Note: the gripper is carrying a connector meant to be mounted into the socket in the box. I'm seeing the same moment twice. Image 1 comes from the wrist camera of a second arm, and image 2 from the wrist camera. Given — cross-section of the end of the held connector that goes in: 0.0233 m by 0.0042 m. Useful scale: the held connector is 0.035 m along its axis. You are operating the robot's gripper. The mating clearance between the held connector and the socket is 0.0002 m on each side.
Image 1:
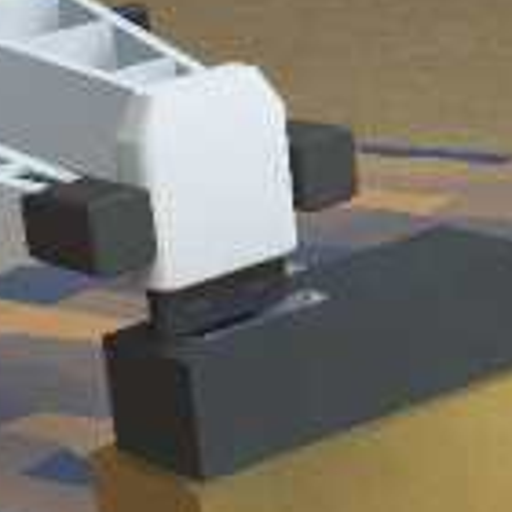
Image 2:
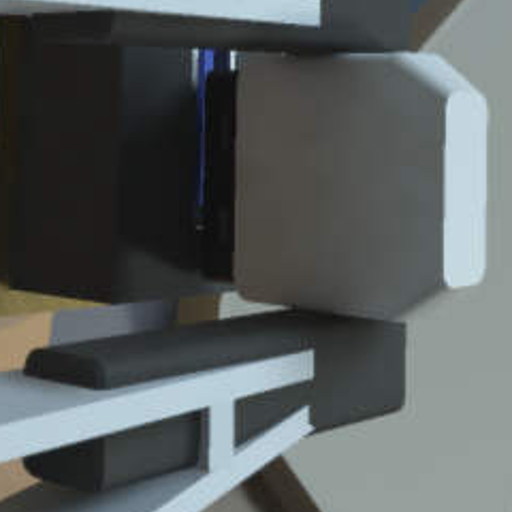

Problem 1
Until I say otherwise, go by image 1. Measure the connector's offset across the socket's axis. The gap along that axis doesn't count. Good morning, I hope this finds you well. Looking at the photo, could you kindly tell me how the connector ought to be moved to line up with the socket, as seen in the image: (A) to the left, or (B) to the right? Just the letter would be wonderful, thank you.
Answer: B

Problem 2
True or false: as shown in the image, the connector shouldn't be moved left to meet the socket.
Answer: True

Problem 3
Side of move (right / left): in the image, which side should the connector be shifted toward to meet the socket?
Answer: Right

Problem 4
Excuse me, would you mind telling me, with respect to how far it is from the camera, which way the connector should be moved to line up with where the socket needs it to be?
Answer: Farther from the camera

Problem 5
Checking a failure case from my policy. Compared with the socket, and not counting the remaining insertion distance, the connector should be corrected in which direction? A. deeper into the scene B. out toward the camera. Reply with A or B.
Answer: A

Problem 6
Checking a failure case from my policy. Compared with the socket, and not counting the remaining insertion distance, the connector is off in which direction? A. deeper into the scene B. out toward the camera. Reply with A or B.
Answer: B
